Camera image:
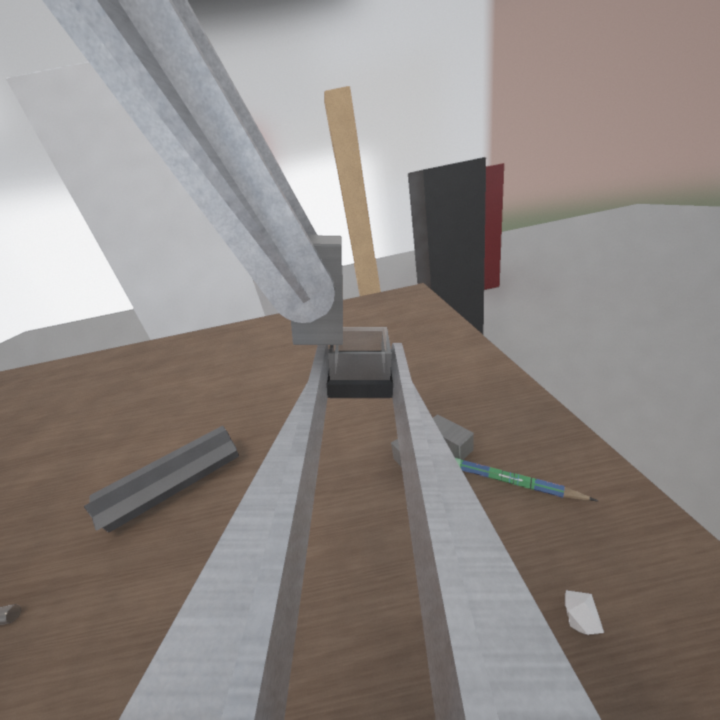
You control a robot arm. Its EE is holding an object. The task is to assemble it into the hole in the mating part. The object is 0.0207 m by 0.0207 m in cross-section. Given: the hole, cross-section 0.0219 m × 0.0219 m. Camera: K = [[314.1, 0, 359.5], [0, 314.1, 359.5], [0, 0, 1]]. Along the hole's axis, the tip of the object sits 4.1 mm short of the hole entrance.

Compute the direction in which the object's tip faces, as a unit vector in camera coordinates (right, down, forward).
[-0.02, 0.86, 0.51]

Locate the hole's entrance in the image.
(360, 339)

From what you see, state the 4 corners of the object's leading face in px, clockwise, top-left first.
(300, 325), (341, 326), (341, 345), (295, 345)

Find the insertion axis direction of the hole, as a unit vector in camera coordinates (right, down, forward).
[0.00, 0.86, 0.51]

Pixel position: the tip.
(319, 335)

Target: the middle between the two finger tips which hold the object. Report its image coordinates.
(320, 304)

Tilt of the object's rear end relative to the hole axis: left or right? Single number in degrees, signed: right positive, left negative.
1.4

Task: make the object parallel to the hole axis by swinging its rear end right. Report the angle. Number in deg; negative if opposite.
-1.4

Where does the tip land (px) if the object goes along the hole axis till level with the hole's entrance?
(320, 343)

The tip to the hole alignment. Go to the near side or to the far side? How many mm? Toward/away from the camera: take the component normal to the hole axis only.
3 mm to the far side

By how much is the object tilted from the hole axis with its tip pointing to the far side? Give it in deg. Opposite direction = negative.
-0.3

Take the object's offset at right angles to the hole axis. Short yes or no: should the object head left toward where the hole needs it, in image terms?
No

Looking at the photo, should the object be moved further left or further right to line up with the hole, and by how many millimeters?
Further right, 18 mm

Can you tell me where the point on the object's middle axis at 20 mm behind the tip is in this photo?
(317, 291)

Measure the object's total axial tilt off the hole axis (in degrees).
1.5
